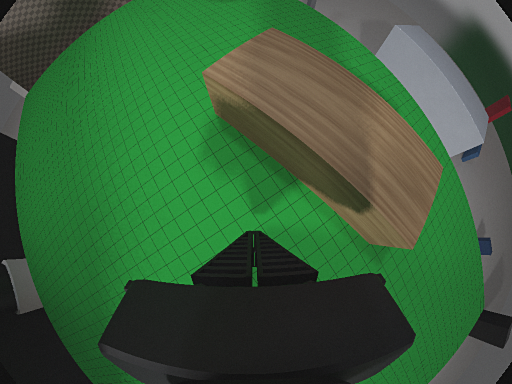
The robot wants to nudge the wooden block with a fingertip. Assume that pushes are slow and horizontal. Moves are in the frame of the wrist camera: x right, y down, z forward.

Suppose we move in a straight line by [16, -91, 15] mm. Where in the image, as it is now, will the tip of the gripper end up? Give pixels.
[277, 98]

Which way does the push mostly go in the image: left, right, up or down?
up

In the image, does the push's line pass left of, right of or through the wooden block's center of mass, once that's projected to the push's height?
Left of it

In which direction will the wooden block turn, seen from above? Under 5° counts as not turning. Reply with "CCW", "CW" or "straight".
CW

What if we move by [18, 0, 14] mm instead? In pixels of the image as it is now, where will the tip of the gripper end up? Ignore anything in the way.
[282, 232]
